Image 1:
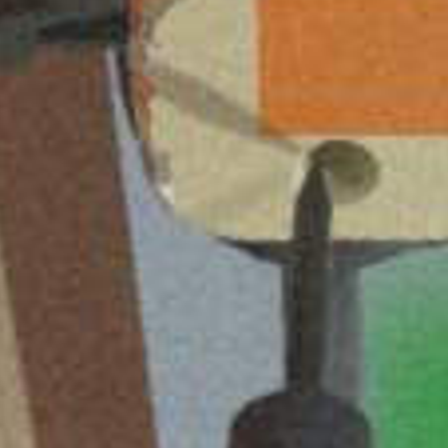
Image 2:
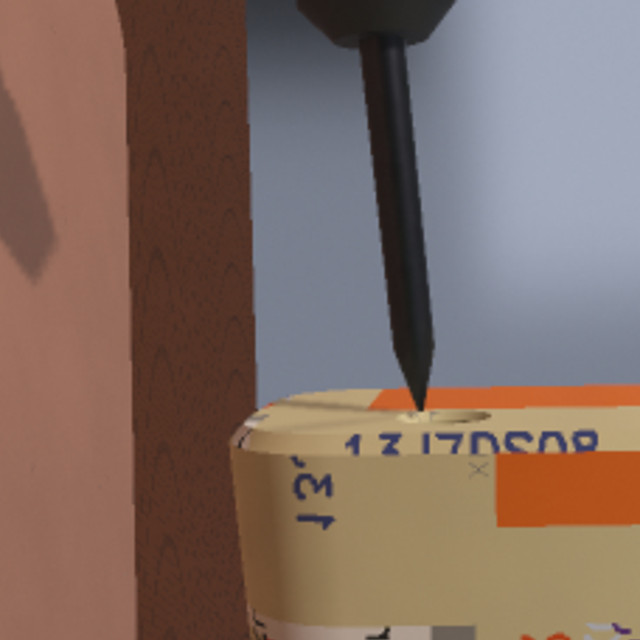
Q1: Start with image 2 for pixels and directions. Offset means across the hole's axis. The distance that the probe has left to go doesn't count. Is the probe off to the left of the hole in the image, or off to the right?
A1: It's off to the left.

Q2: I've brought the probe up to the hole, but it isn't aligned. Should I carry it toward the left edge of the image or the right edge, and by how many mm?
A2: The right edge, 2 mm

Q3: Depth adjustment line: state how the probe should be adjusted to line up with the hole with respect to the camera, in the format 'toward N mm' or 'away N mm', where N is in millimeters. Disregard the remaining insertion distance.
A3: toward 2 mm

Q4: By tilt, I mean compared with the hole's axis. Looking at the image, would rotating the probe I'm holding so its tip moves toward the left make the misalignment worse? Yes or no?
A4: No

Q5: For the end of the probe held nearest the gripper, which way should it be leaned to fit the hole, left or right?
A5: right

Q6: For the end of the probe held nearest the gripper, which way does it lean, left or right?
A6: left
